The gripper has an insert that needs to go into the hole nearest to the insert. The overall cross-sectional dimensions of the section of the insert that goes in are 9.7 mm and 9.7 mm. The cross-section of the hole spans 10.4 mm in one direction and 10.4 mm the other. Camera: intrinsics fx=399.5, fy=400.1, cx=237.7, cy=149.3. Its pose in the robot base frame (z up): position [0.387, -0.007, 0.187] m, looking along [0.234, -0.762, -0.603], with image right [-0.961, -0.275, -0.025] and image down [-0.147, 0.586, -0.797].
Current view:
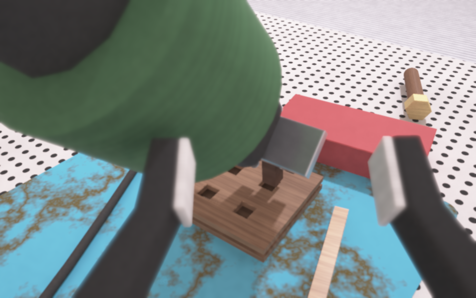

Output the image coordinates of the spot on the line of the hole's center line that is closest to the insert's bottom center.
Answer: (269, 178)
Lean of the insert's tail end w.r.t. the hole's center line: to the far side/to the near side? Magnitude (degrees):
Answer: 1° to the near side
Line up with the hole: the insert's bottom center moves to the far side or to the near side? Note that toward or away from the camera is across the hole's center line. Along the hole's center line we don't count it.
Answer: Far side
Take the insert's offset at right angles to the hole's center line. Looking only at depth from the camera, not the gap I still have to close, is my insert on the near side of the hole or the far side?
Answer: It's on the near side.
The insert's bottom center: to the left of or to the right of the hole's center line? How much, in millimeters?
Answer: 2 mm right
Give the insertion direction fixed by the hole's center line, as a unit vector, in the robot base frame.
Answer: [0.00, 0.00, -1.00]
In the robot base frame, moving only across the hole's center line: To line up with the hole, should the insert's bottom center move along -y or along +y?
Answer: -y
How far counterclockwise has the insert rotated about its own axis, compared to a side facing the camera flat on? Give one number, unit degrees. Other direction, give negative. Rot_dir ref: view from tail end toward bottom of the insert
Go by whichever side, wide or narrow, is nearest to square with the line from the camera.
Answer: -31
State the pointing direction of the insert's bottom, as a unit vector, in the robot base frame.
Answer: [-0.03, -0.02, -1.00]
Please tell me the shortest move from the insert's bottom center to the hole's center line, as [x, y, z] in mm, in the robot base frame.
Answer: [2.5, -1.5, 0.0]
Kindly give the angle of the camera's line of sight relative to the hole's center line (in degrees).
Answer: 48
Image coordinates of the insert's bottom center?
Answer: (272, 180)
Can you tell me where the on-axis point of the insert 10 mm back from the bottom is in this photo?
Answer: (272, 168)
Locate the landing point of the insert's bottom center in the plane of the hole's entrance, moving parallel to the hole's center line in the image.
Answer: (272, 185)
